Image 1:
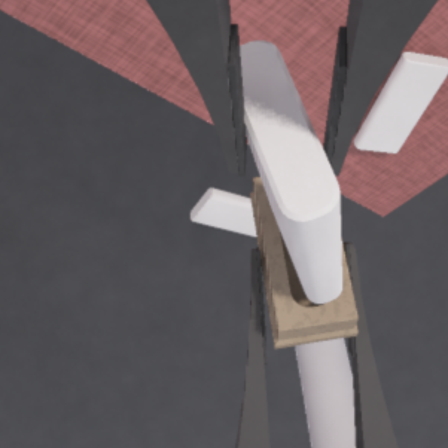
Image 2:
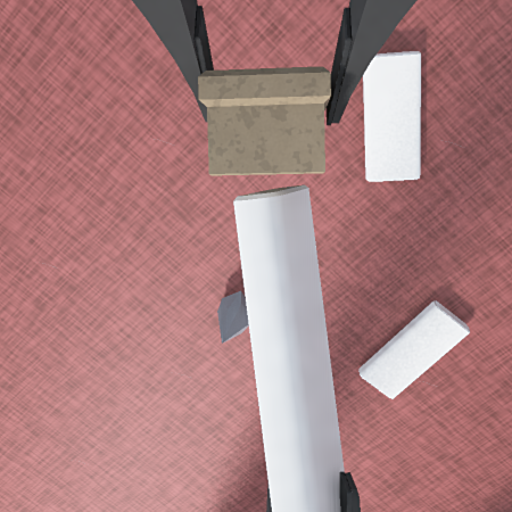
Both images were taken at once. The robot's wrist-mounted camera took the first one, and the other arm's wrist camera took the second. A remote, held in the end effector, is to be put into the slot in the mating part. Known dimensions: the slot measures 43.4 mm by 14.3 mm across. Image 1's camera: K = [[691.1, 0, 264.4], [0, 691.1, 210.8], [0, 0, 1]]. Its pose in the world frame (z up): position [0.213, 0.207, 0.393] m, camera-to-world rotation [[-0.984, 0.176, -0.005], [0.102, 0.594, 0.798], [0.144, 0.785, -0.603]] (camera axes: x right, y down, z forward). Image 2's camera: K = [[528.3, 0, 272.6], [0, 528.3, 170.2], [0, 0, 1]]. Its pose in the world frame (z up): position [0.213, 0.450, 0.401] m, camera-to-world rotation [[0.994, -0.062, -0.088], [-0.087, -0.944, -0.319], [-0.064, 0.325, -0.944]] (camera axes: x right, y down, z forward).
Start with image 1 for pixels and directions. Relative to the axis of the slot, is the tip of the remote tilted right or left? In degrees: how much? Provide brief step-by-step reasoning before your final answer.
Tip at [305, 244]
50 mm back along its center line: [295, 196]
If it were straight, that would be at [312, 183]
The difference has a component of 15.9 px left
At about 3.78 px/mm, that's 15.9 / 3.78 = 4.2 mm
Its back end leans asin(4.2 / 50) = 5° that way, so its tip points right
Final answer: Right, 5°
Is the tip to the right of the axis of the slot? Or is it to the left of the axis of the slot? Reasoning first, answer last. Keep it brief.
Tip at [305, 244], slot at [303, 245]
Gap along the axis ≈ 5.9 mm
Pushed straight in, it lands at [305, 249]
Its miss has a component of 2.3 px right
Scale that way ≈ 2.94 px/mm
Offset = 2.3 / 2.94 = 0.8 mm
Final answer: Right
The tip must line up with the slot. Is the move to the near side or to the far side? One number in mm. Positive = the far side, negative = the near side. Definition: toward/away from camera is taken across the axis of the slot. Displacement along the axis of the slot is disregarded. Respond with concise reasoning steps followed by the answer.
Image 1: tip at [305, 244], slot at [303, 245]
Image 2: tip at [274, 190], slot at [275, 168]
Let g be the gap along the axis, d the offset away from image 1's camera, and s the offset to the right in image 1
s ≈ 0.8 mm
In image 1 it looks 0.3 mm out along the axis: 0.32 g + 0.95 d = 0.3
In image 2 it looks 6.0 mm out along the axis: 1.0 g - 0.05 d + 0.01 s = 6.0
Solving: g = 5.9 mm, d = -1.7 mm
Final answer: 1.7
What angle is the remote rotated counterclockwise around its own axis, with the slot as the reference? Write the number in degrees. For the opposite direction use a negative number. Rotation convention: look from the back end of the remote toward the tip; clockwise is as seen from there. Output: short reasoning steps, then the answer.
Across its tip, its midline runs from [291, 249] to [320, 238]
Matched to the slot, that would run from [290, 247] to [321, 241]
So it's rolled about 11° counterclockwise
Final answer: 11
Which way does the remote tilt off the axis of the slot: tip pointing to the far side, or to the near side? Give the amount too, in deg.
Far side, 5°
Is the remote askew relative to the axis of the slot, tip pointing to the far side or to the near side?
Far side
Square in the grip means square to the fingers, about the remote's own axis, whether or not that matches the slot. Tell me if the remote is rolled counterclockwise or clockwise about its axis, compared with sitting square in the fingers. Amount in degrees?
Counterclockwise, 23°
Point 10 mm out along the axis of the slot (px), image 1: [304, 235]
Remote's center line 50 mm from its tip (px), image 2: [297, 369]
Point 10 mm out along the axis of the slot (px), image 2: [276, 203]
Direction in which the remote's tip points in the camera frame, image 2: [-0.12, -0.99, 0.01]
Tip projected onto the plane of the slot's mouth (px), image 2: [273, 168]
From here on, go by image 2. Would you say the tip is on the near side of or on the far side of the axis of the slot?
Near side
